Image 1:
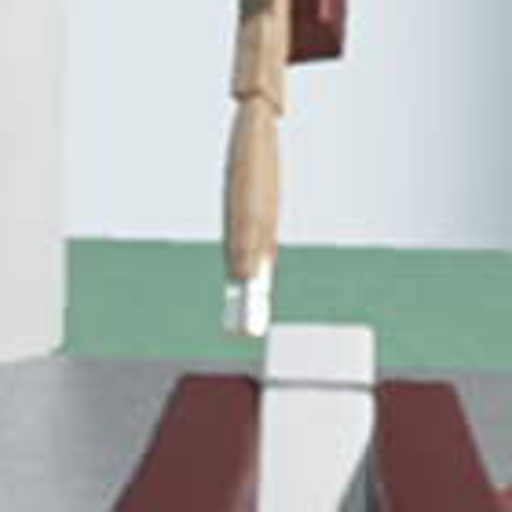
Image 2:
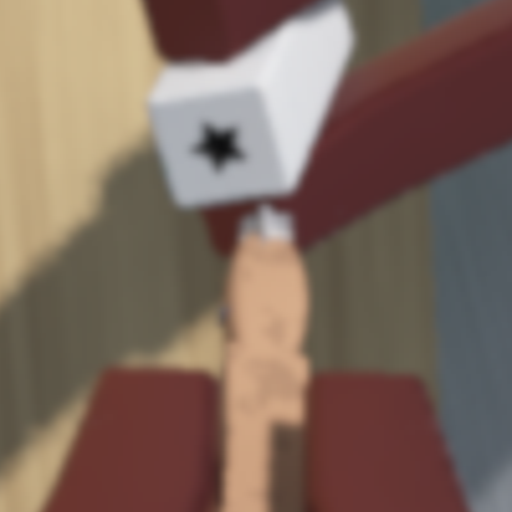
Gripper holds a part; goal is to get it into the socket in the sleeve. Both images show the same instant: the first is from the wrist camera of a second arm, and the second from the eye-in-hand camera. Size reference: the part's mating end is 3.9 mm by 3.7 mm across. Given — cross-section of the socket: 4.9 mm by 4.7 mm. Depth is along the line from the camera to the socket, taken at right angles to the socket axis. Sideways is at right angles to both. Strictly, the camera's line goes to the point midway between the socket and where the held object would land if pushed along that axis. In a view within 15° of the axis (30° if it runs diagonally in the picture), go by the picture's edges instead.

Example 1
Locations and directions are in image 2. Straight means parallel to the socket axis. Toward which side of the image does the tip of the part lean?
Left

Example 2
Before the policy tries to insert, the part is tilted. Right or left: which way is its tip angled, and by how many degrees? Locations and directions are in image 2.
Left, 8 degrees

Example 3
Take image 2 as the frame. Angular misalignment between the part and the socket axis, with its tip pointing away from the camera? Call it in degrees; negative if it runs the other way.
6

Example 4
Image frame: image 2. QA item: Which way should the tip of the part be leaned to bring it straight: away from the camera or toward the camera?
The tip should be leaned 6° toward the camera.

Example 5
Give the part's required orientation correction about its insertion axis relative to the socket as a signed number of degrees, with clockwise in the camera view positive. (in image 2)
-27°

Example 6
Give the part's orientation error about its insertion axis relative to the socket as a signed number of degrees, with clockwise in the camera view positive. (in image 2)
27°

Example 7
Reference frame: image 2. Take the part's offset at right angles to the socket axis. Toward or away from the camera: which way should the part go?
Toward the camera
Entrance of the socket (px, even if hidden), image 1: (317, 355)
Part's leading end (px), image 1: (243, 333)
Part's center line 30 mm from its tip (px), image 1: (258, 83)
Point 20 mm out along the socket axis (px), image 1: (322, 204)
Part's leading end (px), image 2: (266, 223)
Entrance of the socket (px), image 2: (219, 146)
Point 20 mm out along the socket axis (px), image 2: (166, 255)
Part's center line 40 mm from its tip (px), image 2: (260, 456)
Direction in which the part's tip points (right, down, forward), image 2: [0.00, -0.35, 0.94]
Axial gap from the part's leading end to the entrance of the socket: 1 mm
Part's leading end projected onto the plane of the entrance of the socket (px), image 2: (267, 220)
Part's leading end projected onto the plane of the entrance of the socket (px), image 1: (242, 339)
